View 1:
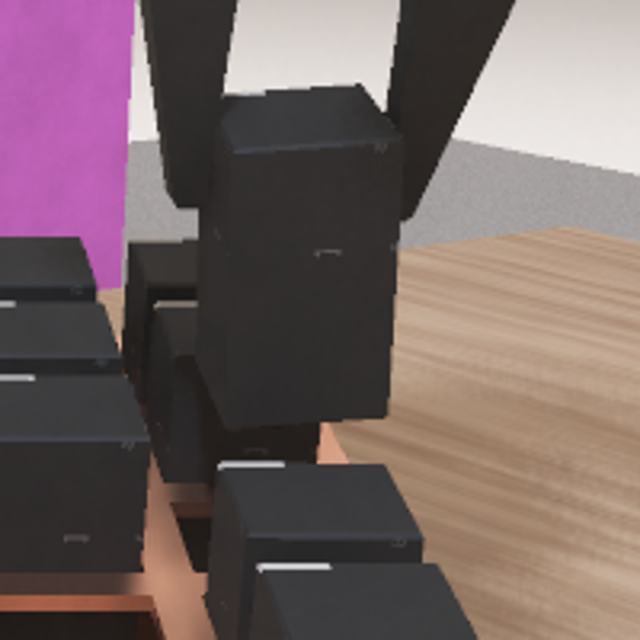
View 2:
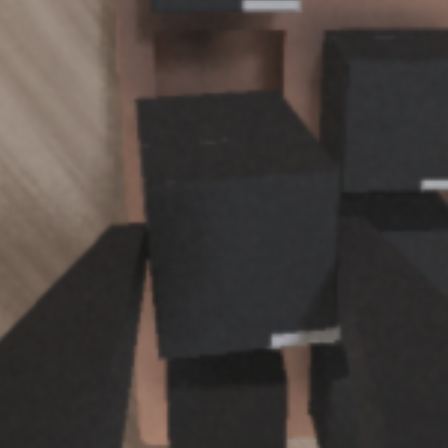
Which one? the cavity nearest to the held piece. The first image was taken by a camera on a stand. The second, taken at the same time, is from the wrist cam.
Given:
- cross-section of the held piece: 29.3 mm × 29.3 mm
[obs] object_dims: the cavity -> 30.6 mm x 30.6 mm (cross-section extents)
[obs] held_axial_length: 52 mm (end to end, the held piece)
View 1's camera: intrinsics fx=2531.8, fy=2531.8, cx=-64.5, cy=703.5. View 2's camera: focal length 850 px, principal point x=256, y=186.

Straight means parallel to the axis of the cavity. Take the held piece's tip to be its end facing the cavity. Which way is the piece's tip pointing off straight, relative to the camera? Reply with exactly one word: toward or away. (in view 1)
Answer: away
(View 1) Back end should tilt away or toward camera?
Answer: away
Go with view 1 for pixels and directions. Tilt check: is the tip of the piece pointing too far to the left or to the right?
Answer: right
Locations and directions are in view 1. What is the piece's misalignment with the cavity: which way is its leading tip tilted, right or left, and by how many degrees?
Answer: Right, 3 degrees
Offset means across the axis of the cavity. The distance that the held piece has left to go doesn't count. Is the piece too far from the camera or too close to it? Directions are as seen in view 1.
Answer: Too far from the camera, by 6.8 mm.
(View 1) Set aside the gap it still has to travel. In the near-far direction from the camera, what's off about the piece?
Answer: It's too far from the camera.
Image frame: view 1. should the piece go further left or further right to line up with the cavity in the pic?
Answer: further left
